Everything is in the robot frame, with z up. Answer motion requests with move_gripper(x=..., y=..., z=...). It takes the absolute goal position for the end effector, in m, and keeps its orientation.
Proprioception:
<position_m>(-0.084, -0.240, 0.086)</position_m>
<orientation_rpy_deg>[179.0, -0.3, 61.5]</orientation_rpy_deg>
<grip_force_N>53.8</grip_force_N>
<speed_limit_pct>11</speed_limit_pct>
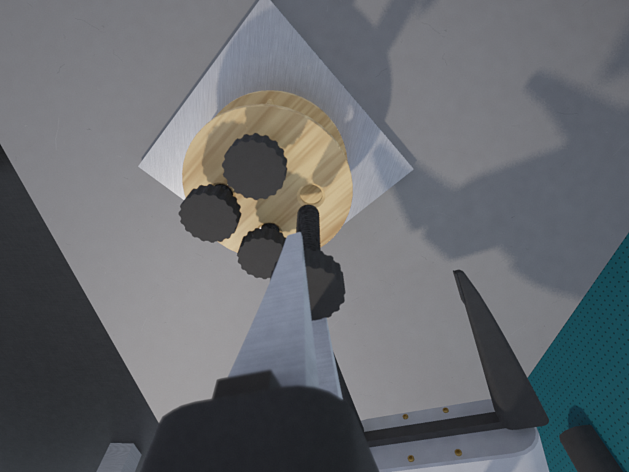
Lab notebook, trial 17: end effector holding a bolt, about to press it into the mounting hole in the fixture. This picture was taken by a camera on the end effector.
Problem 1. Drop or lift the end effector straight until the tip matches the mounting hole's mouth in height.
move_gripper(x=-0.084, y=-0.240, z=0.067)
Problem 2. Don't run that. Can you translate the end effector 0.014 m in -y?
move_gripper(x=-0.084, y=-0.254, z=0.086)
